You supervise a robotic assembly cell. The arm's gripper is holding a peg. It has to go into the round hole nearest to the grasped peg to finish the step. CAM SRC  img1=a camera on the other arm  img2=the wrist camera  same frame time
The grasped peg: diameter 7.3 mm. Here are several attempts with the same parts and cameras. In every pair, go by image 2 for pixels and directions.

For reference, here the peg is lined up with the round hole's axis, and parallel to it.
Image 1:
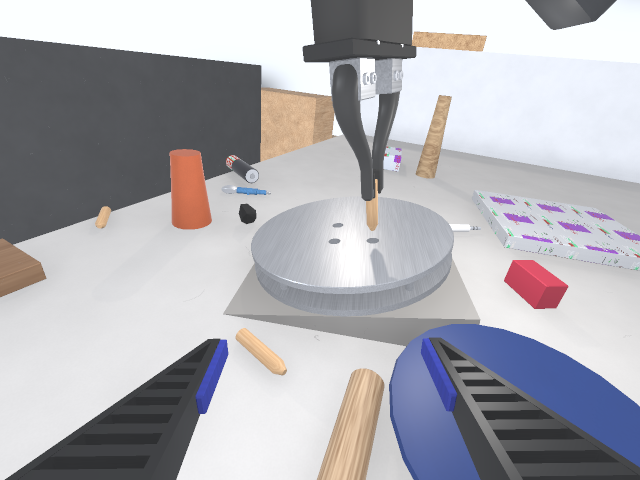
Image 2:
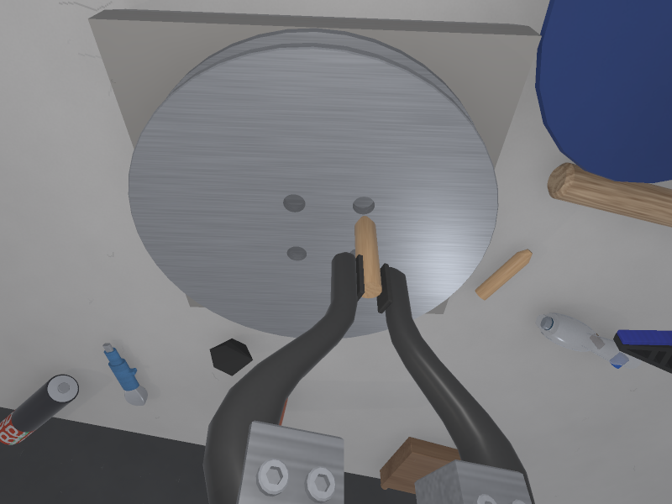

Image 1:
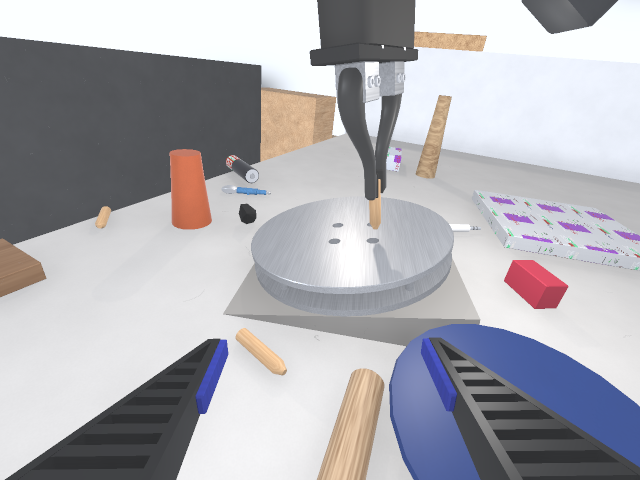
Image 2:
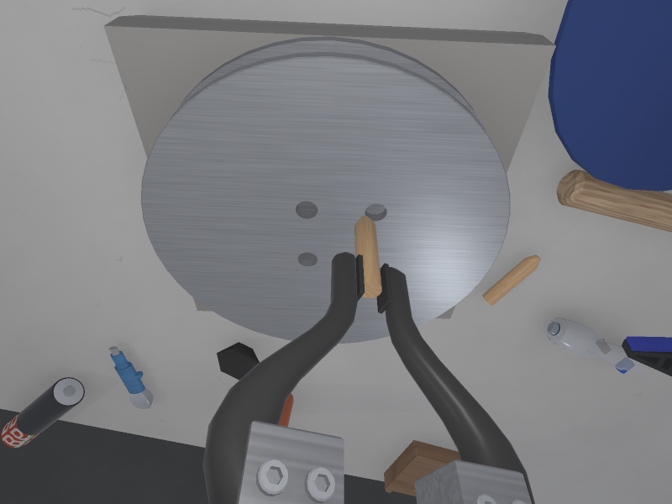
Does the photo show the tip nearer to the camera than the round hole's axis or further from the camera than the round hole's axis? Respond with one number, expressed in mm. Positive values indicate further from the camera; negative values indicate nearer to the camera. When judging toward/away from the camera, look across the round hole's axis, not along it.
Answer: -2.6
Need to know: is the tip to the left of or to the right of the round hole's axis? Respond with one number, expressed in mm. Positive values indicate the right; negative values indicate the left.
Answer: -4.2
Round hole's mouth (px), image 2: (375, 212)
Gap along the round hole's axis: 6.4 mm
